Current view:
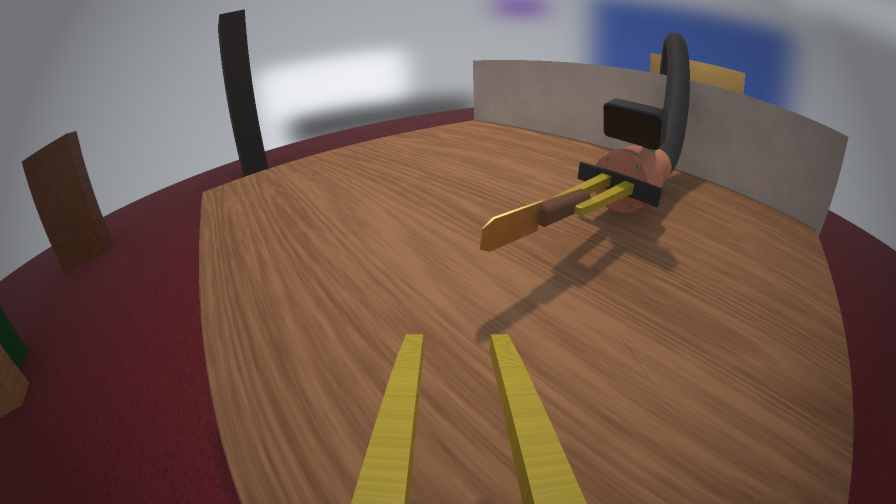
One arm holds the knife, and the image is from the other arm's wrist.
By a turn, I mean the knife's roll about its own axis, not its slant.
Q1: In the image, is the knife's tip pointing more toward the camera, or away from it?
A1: toward
